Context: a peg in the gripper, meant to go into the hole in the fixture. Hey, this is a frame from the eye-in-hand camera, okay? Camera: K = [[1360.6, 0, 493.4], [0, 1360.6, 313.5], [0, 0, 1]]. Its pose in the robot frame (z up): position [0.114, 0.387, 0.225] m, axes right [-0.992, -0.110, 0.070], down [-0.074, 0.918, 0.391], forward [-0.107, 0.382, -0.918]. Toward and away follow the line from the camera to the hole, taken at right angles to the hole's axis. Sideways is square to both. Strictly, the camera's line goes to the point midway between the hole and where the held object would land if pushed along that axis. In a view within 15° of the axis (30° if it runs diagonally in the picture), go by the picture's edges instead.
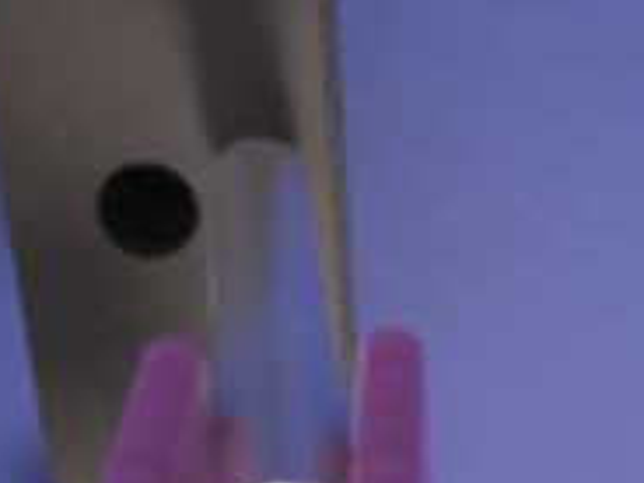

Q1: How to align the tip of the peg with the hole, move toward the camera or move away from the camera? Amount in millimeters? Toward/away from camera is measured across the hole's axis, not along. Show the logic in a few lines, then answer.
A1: Leading end at (258, 181), hole at (148, 211)
Gap along the axis ≈ 8.5 mm
Pushed straight in, it lands at (264, 163)
Its miss has a component of 88.5 px toward the camera
Scale that way ≈ 6.86 px/mm
Offset = 88.5 / 6.86 = 12.9 mm
Answer: 12.9 mm away
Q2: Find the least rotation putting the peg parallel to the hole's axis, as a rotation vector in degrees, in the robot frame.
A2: [4, 7, 0]
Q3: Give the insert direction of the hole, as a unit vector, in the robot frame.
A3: [0.00, 0.00, -1.00]
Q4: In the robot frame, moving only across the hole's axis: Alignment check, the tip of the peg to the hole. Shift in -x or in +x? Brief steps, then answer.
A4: Move right ≈ -12.0 mm, along [-0.95, 0.33, 0.00]
Move away from the camera ≈ 12.9 mm, along [0.33, 0.95, 0.00]
x: -12.0 × -0.95 + 12.9 × 0.33 = 15.7 mm
Answer: +x
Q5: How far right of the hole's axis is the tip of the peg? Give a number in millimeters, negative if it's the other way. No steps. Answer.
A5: 12.0
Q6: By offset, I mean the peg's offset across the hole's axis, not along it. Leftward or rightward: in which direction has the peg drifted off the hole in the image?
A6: Rightward
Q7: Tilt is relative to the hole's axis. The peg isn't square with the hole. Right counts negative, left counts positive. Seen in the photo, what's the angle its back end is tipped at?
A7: -8°
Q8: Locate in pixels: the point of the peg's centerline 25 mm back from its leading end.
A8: (266, 262)
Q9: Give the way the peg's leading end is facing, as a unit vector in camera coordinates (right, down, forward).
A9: [-0.19, -0.46, 0.87]
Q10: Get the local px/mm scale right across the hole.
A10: 7.5
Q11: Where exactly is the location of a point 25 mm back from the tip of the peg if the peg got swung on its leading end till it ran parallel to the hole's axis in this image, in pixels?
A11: (239, 247)
